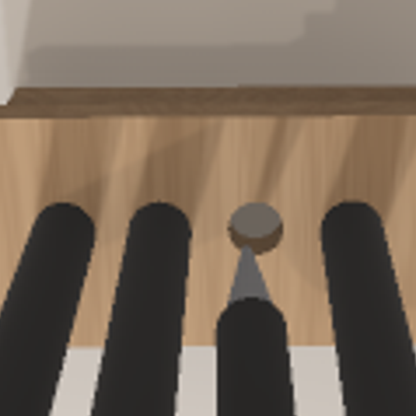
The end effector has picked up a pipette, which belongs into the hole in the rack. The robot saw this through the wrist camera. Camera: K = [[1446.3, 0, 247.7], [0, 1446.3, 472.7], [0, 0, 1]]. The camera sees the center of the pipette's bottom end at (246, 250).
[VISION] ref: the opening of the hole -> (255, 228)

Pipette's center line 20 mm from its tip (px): (250, 314)
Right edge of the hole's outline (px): (283, 228)
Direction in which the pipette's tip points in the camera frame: [-0.02, -0.51, 0.86]
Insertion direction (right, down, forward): [0.00, -0.48, 0.87]
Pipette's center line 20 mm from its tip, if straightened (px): (247, 309)
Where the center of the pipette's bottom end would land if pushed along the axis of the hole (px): (246, 246)
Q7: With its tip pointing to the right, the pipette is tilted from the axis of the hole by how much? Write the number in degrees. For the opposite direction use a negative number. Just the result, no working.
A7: -1.1
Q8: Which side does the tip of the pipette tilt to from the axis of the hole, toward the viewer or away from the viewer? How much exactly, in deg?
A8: 1.9 deg toward
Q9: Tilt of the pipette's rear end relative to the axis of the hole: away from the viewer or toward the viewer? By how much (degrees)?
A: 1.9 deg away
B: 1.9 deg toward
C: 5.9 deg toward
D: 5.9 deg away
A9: A
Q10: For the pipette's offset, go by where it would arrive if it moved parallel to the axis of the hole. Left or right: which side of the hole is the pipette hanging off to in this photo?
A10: left
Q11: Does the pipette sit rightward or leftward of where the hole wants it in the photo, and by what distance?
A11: Leftward, 1.2 mm
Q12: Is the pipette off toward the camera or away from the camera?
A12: away from the camera
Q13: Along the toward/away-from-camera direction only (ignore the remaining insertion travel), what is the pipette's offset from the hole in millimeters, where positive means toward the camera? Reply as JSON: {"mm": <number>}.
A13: {"mm": -2.3}
